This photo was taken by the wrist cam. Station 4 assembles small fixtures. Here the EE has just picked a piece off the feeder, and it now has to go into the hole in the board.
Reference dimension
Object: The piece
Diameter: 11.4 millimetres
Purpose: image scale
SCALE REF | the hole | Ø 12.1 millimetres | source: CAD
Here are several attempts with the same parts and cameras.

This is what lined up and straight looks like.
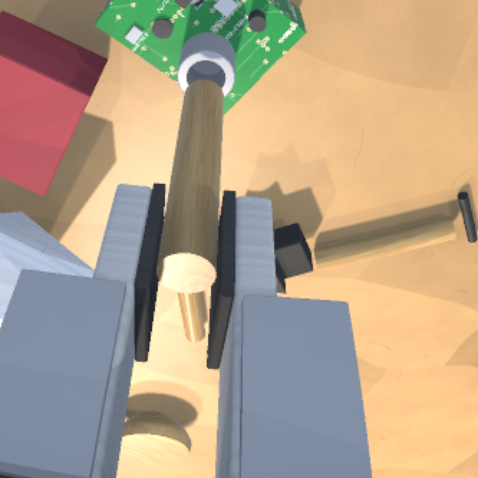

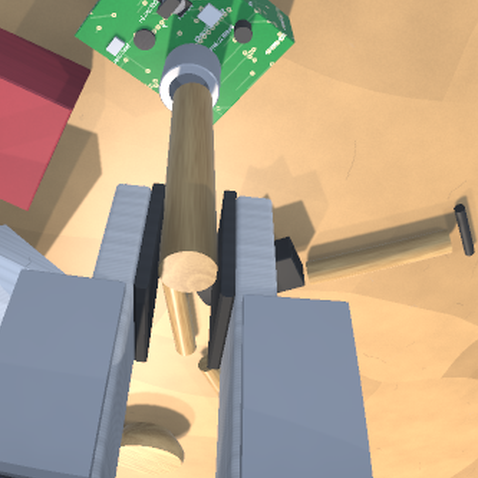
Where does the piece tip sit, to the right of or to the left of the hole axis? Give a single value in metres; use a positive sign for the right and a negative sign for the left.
+0.0014

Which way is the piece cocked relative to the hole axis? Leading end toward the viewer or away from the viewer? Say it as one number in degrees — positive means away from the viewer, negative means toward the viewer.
+1.5

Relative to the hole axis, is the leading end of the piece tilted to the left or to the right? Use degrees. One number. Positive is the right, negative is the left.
-2.9

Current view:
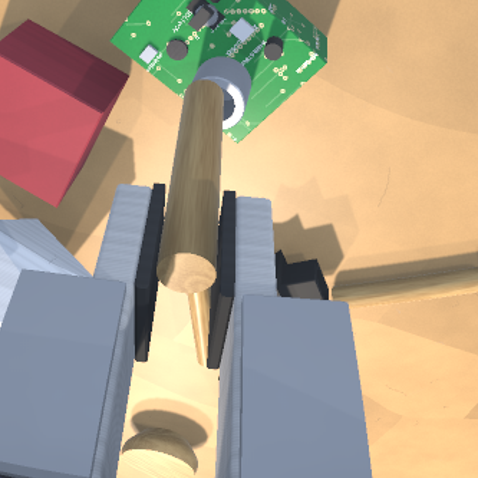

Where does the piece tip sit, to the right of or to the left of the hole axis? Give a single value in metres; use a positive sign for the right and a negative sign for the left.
-0.0037

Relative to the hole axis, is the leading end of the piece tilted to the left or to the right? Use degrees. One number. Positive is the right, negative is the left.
-8.5

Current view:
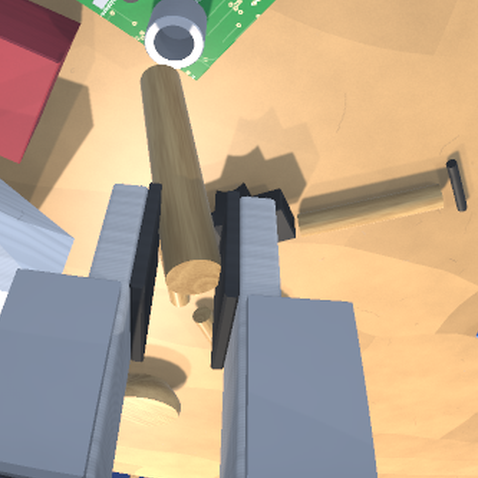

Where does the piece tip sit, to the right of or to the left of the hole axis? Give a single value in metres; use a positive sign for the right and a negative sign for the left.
-0.0015

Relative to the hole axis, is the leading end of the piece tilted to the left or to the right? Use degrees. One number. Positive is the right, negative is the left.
-12.2

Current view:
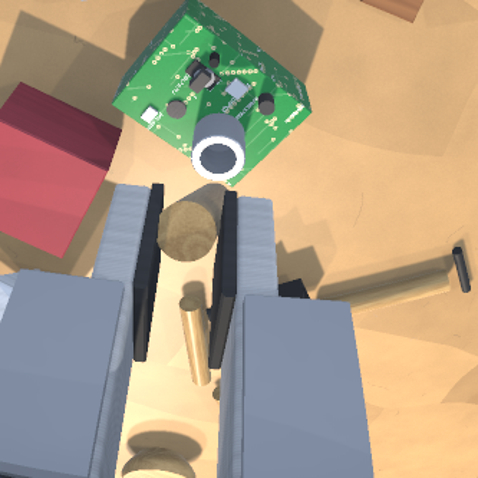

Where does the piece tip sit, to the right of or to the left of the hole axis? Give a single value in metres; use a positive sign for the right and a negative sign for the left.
-0.0007

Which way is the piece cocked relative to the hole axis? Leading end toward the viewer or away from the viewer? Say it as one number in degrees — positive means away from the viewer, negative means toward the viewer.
+32.8

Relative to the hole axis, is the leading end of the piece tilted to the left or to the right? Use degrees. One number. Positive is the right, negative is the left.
+4.0

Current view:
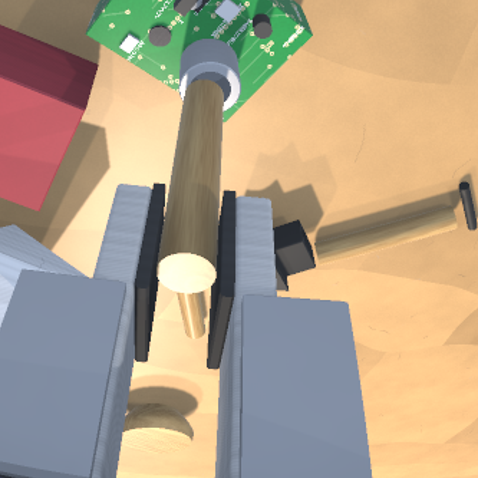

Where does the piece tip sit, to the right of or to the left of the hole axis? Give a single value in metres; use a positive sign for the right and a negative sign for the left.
-0.0018

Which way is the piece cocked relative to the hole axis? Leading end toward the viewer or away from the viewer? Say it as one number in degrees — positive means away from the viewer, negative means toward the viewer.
+3.7

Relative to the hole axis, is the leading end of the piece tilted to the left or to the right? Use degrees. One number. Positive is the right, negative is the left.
+3.5

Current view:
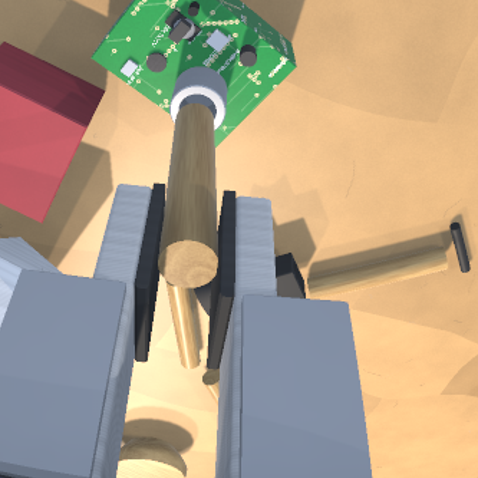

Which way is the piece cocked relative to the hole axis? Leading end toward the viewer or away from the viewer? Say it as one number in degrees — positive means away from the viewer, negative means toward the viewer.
+6.1

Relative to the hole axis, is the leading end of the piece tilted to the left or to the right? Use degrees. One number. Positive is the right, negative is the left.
-2.7

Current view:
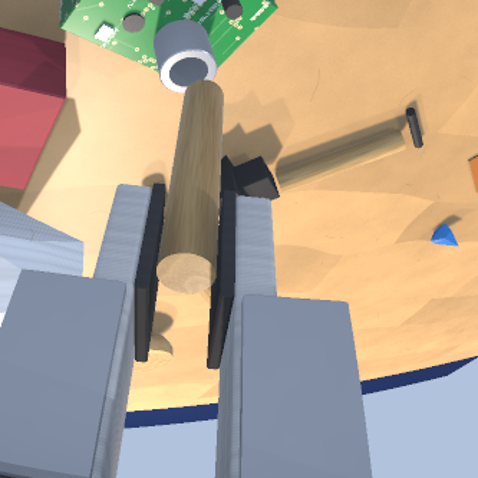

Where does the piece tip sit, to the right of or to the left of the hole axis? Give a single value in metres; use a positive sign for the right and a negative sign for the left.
+0.0025

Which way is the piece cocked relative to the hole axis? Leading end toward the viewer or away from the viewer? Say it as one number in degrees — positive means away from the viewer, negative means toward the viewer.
+17.8

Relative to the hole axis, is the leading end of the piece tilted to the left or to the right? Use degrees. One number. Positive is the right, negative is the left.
+10.4
